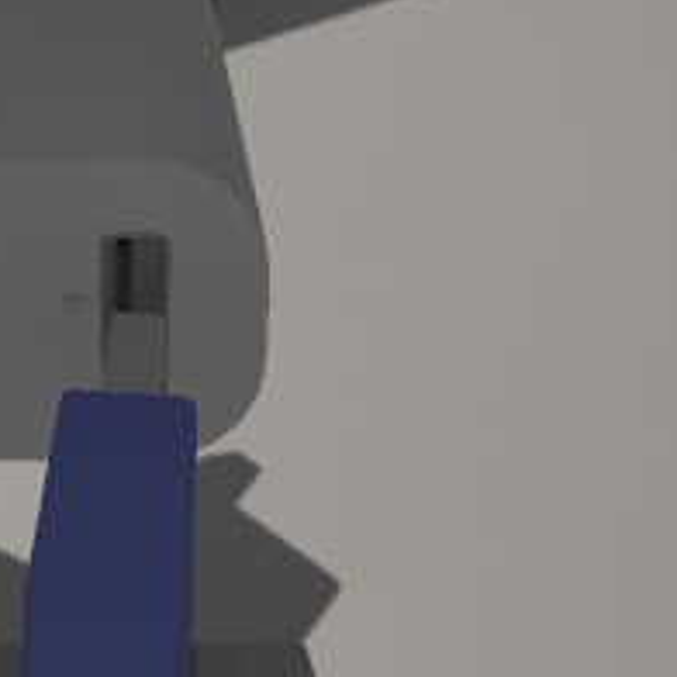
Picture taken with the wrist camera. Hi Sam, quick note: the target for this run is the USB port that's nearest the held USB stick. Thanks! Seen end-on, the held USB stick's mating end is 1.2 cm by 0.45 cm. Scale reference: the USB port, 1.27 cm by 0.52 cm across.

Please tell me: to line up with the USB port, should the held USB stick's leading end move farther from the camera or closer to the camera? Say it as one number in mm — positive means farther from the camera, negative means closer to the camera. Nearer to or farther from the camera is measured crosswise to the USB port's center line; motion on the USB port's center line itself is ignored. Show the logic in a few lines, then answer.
Leading end at x=139, y=376, USB port at x=134, y=302
Gap along the axis ≈ 8.5 mm
Pushed straight in, it lands at x=136, y=309
Its miss has a component of 7.1 px farther from the camera
Scale that way ≈ 9.86 px/mm
Offset = 7.1 / 9.86 = 0.7 mm
Answer: -0.7
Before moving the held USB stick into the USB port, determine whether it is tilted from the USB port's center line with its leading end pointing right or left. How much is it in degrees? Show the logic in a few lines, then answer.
Leading end at x=139, y=376
20 mm back along its center line: x=118, y=590
If it were straight, that would be at x=147, y=591
The difference has a component of 28.4 px left
At about 15.5 px/mm, that's 28.4 / 15.5 = 1.8 mm
Its tail end leans asin(1.8 / 20) = 5° that way, so its leading end points right
Answer: 5 degrees right
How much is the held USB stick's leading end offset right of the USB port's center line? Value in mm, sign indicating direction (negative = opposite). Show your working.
Leading end at x=139, y=376, USB port at x=134, y=302
Gap along the axis ≈ 8.5 mm
Pushed straight in, it lands at x=136, y=309
Its miss has a component of 1.9 px right
Scale that way ≈ 11.35 px/mm
Offset = 1.9 / 11.35 = 0.2 mm
Answer: 0.2
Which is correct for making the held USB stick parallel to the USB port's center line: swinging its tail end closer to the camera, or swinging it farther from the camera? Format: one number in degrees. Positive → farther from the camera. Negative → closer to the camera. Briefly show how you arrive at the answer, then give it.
If it were straight, the held USB stick would be seen about 39° from end-on
It's seen about 39° from end-on
Its tail end leans 39 - 39 = 0°
Answer: 0
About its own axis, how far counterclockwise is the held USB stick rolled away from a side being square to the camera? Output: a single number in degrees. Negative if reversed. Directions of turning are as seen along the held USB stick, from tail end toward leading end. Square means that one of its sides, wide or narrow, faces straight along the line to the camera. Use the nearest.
4
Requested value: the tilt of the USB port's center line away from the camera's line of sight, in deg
36
